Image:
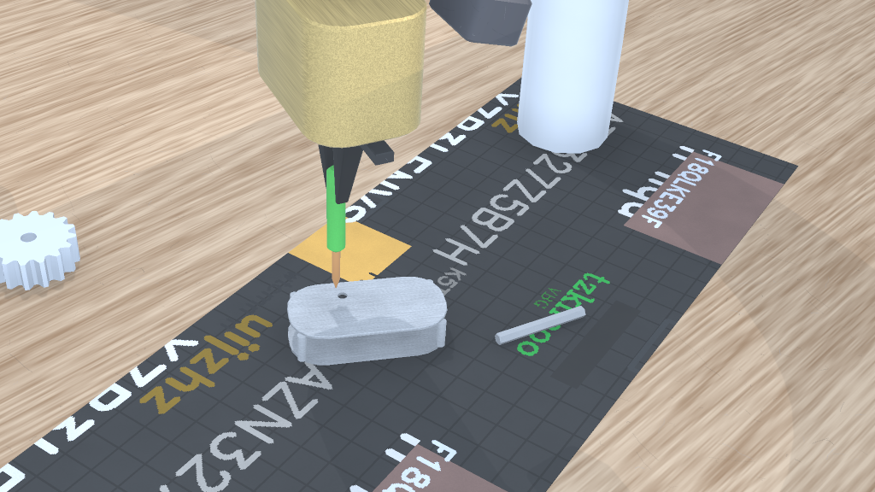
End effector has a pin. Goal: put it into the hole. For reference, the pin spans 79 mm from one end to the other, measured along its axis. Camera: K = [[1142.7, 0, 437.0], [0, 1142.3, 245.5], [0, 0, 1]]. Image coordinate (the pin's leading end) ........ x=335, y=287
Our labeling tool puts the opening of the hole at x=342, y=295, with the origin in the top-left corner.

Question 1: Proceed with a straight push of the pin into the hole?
Not yet. Move the pin 3.7 mm right and 4.2 mm away from the camera. Then guide it straight in.
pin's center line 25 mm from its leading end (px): x=336, y=251
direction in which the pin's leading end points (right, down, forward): [-0.06, 0.80, 0.60]
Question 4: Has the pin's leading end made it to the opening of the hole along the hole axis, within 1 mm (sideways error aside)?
no
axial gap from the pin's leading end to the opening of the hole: 9.2 mm
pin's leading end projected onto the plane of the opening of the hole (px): x=335, y=300
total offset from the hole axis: 5.6 mm
